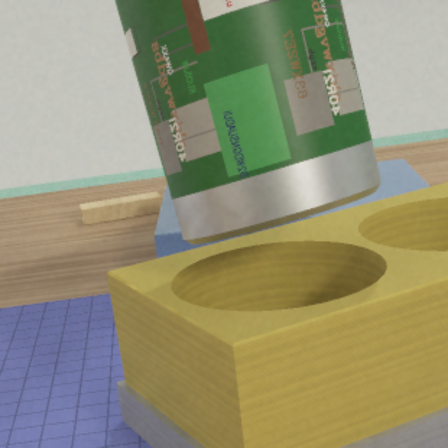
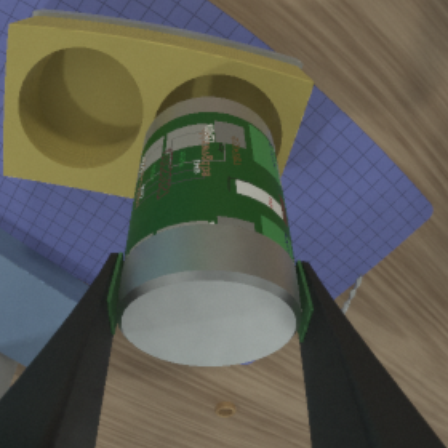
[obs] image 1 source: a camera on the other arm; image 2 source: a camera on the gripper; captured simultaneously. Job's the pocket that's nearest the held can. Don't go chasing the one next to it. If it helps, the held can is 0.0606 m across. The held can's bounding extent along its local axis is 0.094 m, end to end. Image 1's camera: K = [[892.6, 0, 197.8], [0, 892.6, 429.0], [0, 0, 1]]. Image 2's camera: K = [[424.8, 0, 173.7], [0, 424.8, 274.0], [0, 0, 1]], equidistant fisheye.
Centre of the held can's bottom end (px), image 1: [282, 217]

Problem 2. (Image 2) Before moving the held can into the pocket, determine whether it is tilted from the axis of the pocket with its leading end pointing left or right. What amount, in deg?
1° right

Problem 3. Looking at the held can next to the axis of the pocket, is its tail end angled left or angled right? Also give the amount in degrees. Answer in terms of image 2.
1° left

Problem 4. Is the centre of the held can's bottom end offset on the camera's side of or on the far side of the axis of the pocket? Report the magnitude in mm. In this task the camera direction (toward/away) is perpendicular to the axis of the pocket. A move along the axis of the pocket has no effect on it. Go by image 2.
0.4 mm to the far side
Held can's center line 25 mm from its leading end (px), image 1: [260, 132]
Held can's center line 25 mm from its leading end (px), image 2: [208, 186]
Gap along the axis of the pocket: 15.8 mm

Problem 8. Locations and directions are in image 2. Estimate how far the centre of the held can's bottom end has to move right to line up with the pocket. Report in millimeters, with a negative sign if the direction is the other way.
4.6
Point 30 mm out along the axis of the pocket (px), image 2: [219, 161]
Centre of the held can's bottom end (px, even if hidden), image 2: [208, 150]
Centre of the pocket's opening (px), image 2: [217, 137]
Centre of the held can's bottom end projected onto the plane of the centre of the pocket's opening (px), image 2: [208, 138]
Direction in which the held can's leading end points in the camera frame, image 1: [0.28, 0.93, 0.26]

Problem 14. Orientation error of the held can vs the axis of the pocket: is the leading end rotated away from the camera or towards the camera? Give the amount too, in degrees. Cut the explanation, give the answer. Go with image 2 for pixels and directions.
15° towards

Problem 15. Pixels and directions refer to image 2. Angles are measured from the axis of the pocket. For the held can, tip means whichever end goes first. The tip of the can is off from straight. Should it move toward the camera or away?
away
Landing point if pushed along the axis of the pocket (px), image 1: [286, 268]
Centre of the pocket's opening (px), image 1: [277, 272]
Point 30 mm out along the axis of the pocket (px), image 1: [269, 172]

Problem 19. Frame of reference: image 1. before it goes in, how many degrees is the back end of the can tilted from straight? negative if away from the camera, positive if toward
-11°

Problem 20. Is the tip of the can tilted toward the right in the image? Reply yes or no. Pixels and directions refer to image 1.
yes
